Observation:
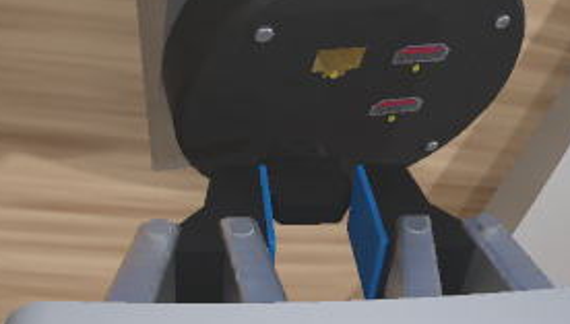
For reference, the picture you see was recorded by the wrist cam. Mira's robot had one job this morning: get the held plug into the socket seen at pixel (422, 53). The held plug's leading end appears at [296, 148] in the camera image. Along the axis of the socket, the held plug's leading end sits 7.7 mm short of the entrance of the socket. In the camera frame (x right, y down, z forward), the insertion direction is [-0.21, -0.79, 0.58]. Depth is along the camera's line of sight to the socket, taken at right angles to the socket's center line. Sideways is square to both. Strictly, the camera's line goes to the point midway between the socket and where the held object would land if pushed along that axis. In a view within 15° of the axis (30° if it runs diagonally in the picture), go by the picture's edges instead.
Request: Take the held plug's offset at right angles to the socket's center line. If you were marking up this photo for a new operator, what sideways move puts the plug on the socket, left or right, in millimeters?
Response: Right, 38.5 mm

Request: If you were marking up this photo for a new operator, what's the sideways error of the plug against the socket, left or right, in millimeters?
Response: Left, 38.5 mm

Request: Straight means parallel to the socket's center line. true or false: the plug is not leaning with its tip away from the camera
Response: false

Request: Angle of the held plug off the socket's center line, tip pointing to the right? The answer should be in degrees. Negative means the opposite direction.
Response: 1

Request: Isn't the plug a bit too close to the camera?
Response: No

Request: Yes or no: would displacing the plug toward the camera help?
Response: Yes

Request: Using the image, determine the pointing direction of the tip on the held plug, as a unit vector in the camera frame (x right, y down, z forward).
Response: [0.00, -0.53, 0.85]

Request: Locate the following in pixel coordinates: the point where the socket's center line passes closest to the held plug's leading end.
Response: [434, 76]

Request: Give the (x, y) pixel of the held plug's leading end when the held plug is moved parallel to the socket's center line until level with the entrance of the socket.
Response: [287, 124]
